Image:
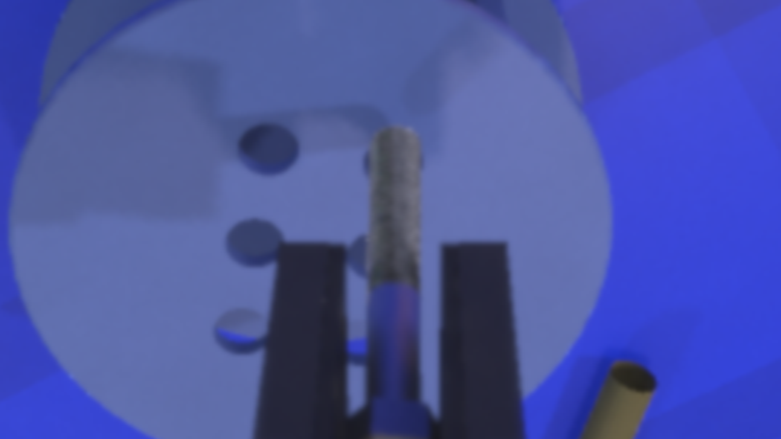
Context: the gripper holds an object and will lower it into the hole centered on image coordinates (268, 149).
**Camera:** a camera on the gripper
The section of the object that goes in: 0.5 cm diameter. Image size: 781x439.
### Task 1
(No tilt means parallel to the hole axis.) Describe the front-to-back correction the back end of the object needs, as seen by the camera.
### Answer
Leaning toward the camera
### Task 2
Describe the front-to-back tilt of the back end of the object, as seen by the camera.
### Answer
Leaning away from the camera
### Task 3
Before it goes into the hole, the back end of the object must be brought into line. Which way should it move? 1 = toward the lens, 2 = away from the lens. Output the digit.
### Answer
1
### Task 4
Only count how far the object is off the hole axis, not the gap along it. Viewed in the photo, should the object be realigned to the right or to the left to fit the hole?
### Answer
Left
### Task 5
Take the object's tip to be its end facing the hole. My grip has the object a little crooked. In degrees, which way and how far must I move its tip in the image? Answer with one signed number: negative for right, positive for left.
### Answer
2.8°
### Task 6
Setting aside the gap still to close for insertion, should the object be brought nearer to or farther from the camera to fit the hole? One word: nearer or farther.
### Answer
farther
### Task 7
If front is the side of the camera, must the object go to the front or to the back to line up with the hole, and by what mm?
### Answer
To the back, 2 mm.
